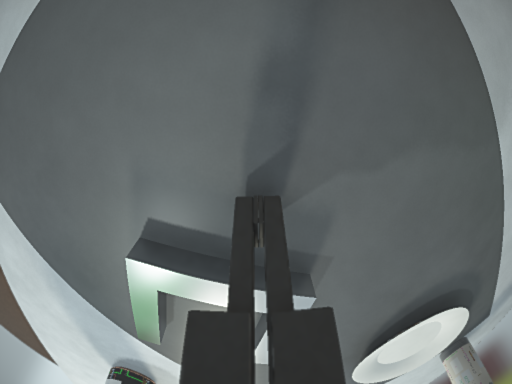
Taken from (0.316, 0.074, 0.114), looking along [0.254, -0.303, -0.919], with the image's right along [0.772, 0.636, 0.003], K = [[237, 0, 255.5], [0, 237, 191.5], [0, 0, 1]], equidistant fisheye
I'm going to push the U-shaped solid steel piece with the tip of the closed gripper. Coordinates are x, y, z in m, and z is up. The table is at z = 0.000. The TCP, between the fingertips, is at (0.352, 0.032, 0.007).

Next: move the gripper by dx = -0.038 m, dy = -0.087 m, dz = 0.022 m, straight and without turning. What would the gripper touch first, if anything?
The U-shaped solid steel piece
